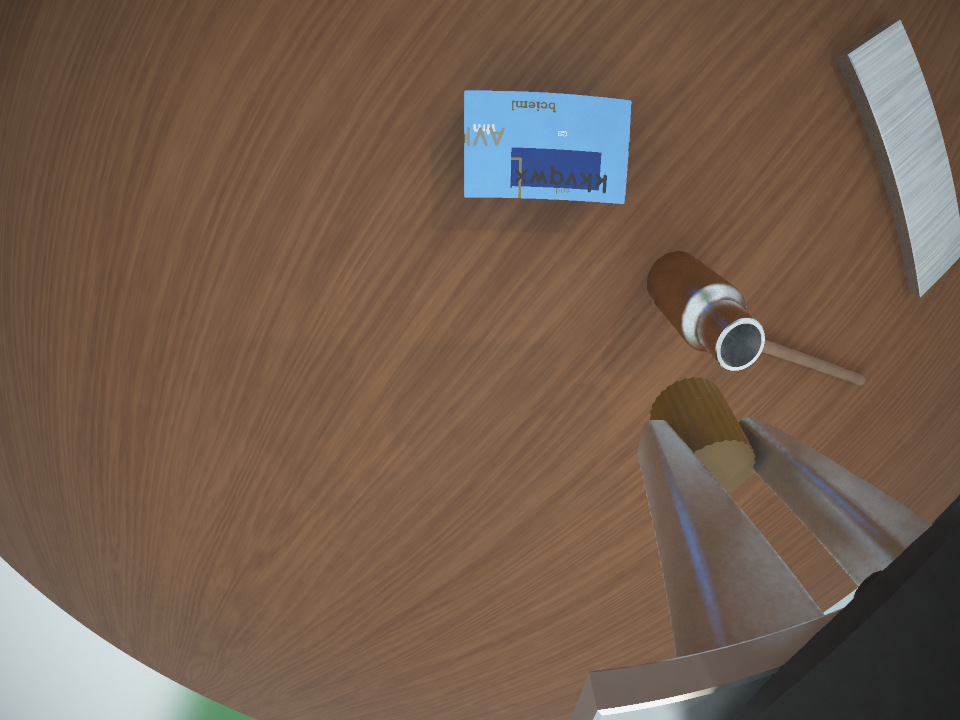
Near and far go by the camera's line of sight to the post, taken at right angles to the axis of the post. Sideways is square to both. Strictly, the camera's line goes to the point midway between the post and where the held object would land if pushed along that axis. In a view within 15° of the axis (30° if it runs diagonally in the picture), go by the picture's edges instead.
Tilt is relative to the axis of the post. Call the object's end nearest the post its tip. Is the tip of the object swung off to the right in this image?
Yes.

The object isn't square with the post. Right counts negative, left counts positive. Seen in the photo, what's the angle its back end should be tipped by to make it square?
-4°

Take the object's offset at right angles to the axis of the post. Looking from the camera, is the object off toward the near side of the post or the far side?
Far side

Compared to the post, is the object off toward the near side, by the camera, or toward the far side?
Toward the far side, 4.4 mm.

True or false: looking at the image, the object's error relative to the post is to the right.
False

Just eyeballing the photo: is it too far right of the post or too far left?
It's too far left.

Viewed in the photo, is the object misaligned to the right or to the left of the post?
Left
